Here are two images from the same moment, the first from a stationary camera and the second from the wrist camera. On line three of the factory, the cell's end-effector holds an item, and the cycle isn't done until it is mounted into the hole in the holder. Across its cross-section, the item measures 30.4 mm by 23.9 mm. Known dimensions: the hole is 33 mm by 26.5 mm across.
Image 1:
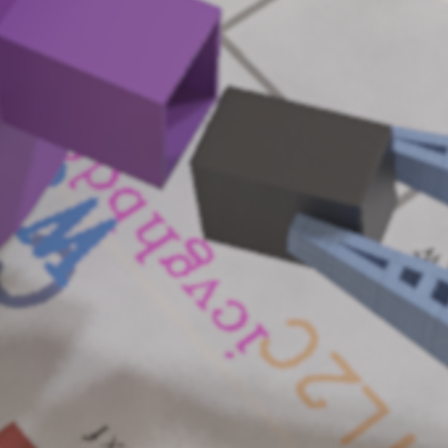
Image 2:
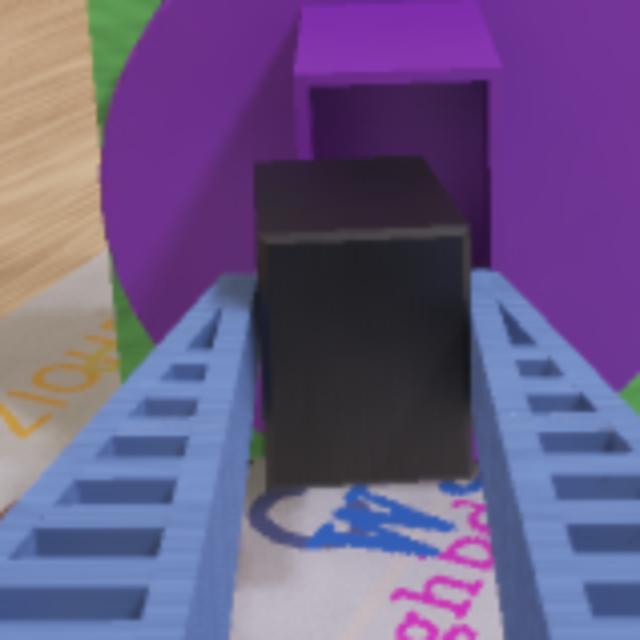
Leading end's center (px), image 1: (212, 162)
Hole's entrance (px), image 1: (192, 100)
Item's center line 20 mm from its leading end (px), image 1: (292, 182)
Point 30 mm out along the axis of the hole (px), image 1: (307, 149)
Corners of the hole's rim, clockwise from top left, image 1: (218, 18), (215, 98), (166, 180), (166, 102)
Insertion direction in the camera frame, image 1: [-0.91, -0.37, 0.18]
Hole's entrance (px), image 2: (400, 189)
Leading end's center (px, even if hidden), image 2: (339, 260)
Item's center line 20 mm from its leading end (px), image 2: (351, 303)
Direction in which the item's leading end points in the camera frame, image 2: [-0.06, -0.13, 0.99]
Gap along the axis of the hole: 10 mm
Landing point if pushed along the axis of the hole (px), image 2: (340, 233)
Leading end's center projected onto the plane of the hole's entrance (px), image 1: (173, 145)
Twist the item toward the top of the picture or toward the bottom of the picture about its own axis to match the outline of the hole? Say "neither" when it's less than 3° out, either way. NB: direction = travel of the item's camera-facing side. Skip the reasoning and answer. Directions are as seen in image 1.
neither
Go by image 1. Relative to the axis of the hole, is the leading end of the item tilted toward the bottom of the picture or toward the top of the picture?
Down
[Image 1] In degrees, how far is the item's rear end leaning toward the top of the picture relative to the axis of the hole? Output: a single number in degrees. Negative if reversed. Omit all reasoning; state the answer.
8.3
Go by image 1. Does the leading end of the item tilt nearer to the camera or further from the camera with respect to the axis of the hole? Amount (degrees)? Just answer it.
4.1° further
